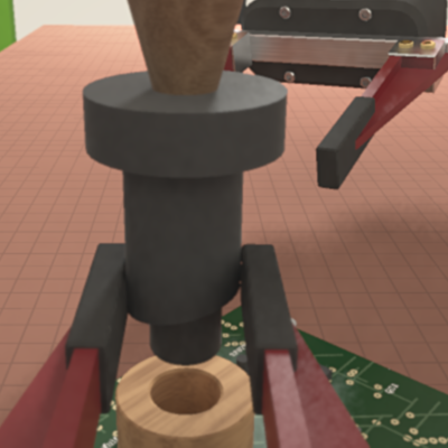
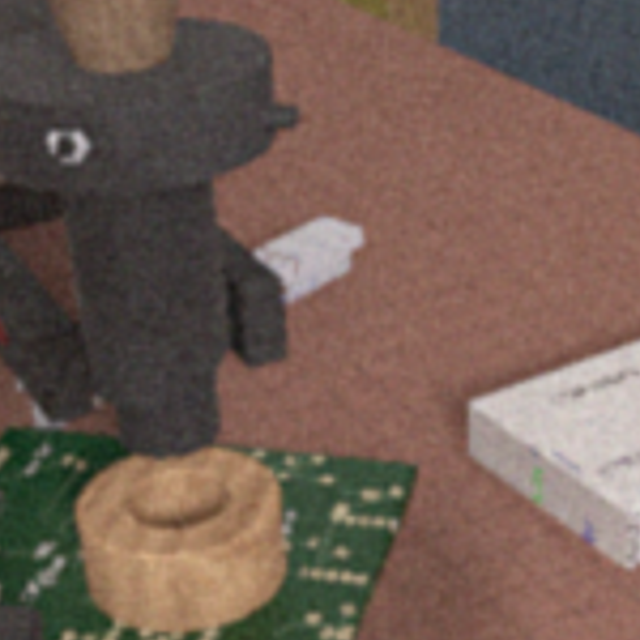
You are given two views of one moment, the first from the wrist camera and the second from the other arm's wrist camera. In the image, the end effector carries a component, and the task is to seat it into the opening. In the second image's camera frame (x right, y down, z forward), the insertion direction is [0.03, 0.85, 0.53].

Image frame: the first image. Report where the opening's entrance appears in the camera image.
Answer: [185, 390]
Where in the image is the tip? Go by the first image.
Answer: [185, 345]
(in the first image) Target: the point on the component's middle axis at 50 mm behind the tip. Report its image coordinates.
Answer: [185, 117]
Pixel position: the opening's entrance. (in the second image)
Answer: [178, 497]
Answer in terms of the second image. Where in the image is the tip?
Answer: [170, 433]
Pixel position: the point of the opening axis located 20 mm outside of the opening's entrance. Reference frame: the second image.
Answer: [163, 381]
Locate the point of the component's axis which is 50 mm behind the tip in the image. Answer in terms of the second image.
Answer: [128, 100]
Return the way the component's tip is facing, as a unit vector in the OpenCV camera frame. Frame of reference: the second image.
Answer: [0.03, 0.85, 0.53]
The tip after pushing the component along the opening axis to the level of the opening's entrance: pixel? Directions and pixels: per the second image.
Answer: [178, 497]
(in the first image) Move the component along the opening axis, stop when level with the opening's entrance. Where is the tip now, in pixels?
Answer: [185, 390]
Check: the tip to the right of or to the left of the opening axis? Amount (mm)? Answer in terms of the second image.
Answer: 0 mm
